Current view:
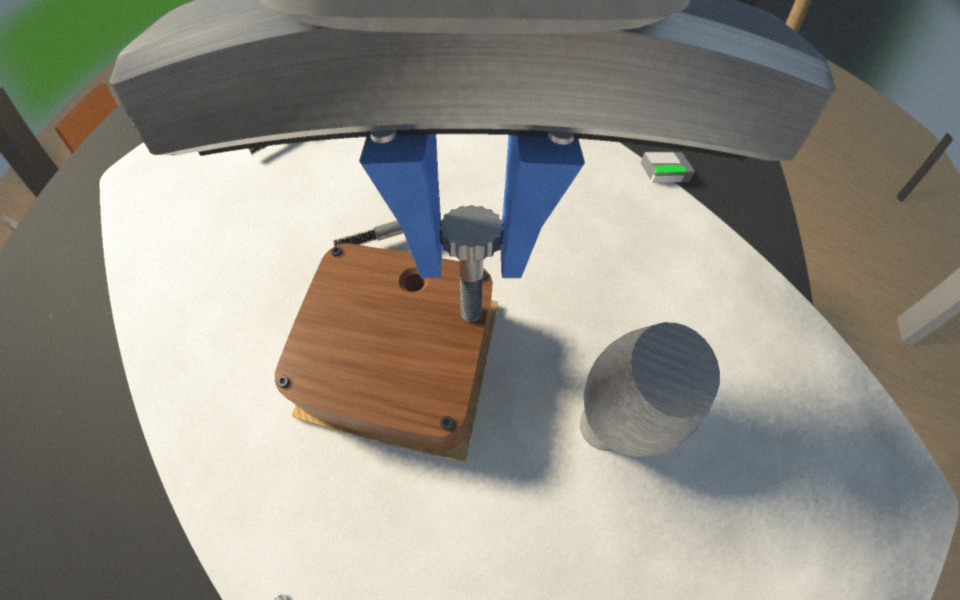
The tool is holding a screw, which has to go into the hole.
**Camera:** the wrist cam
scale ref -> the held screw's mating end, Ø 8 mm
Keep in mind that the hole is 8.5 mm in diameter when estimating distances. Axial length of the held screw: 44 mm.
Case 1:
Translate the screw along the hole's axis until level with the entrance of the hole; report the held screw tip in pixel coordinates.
x=471, y=314
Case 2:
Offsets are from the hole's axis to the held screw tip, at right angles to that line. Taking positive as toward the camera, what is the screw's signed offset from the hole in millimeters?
+18.2 mm
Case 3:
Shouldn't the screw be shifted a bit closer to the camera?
No
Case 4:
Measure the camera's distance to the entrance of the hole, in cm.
16.4 cm
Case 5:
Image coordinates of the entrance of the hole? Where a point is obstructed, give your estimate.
x=413, y=280
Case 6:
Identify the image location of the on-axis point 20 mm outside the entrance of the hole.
x=407, y=250
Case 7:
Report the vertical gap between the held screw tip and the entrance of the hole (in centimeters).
0.07 cm
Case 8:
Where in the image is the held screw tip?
x=471, y=313
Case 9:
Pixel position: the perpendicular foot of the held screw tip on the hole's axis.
x=413, y=279
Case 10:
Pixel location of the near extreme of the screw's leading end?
x=472, y=321
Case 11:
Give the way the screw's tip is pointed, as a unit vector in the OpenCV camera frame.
[-0.02, 0.62, 0.78]
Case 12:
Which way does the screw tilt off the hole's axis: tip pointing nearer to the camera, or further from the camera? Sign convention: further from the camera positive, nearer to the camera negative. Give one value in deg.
-8.7
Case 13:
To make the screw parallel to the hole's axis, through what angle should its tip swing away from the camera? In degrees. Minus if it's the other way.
8.7
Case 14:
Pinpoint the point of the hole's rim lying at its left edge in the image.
x=403, y=281
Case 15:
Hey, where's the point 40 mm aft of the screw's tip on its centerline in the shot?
x=471, y=234
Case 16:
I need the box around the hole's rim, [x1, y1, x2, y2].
[403, 271, 424, 289]
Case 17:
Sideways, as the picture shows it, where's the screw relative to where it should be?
Too far right
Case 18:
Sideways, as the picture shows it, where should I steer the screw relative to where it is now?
Further left
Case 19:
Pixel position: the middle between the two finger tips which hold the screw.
x=471, y=259
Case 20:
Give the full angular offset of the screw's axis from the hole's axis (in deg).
8.7°
